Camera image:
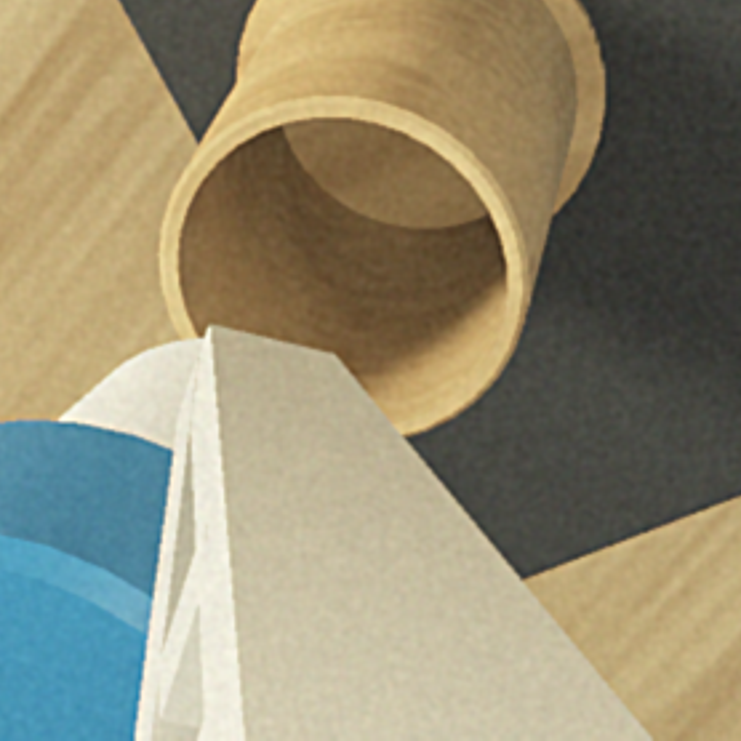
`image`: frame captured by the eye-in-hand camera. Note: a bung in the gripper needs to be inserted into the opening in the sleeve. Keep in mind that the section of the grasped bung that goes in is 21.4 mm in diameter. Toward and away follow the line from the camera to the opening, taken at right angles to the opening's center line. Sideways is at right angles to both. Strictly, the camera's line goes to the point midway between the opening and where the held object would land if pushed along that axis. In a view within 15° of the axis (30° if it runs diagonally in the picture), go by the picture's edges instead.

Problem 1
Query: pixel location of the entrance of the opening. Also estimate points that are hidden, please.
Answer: (340, 274)
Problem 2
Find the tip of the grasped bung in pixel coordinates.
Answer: (228, 499)
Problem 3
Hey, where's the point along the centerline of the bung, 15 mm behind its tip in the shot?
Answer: (143, 624)
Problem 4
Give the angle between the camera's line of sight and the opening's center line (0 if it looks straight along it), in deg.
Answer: 24
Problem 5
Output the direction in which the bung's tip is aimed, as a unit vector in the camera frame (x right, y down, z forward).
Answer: [0.30, -0.24, 0.92]
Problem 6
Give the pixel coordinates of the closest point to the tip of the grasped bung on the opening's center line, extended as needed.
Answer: (233, 528)
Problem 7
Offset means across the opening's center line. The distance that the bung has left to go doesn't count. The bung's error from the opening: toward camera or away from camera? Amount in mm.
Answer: Toward camera, 1.5 mm.
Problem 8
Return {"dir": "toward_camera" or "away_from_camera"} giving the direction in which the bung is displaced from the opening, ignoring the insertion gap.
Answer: {"dir": "toward_camera"}
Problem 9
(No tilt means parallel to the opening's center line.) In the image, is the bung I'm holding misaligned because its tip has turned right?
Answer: Yes
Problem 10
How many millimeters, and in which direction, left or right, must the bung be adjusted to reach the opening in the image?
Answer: 0.9 mm, right
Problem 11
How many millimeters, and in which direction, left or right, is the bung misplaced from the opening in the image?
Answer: 0.9 mm, left
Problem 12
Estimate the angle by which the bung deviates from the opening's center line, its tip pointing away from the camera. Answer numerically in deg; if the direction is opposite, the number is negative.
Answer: 0
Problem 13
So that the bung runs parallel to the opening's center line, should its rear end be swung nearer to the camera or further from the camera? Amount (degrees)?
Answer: 0 deg
